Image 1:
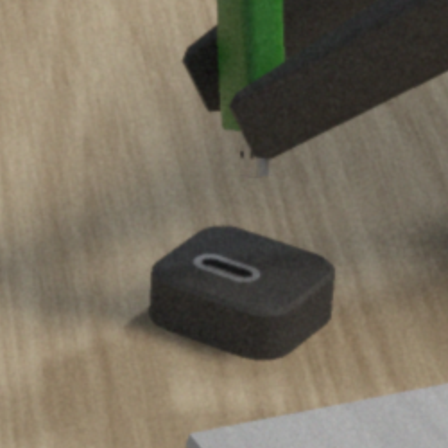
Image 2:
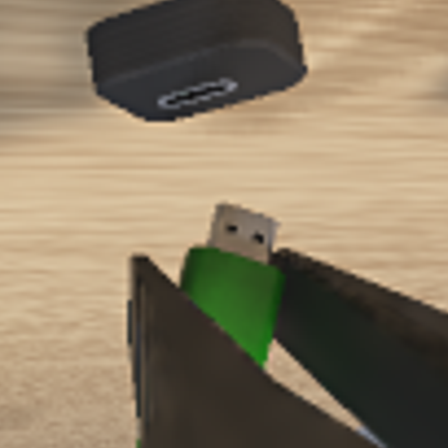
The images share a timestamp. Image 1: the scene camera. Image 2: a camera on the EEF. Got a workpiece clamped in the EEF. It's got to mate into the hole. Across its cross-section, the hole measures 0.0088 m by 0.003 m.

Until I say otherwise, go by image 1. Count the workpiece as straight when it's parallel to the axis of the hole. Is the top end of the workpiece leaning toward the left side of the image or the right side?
Left side
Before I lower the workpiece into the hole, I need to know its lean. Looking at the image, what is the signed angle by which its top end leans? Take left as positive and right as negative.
6°
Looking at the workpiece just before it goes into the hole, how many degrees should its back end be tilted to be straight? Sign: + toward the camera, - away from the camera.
+23°
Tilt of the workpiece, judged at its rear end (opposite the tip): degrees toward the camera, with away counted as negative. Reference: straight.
-23°
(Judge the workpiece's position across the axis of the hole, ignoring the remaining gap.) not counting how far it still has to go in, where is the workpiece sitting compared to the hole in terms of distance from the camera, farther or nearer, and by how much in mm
nearer, 1.9 mm
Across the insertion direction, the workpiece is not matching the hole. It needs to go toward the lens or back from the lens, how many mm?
Back from the lens, 1.9 mm.
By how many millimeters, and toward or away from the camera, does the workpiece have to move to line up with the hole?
1.9 mm away from the camera.
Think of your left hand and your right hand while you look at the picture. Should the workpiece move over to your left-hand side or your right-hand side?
It should move over to the left-hand side.
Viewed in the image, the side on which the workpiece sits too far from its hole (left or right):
Right
